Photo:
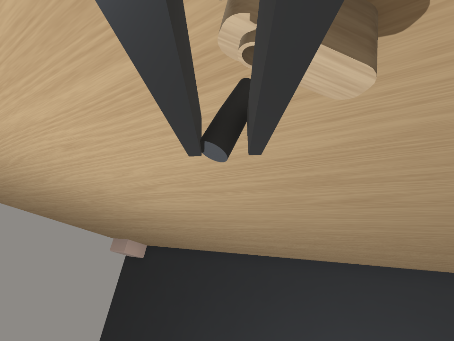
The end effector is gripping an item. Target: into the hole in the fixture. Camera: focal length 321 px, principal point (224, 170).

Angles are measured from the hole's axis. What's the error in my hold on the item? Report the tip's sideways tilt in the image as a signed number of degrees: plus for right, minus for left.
15°
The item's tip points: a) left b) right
b
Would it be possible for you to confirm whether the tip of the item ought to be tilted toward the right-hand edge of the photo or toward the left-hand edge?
It ought to be tilted toward the left-hand edge.
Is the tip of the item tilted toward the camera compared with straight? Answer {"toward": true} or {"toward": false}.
{"toward": false}
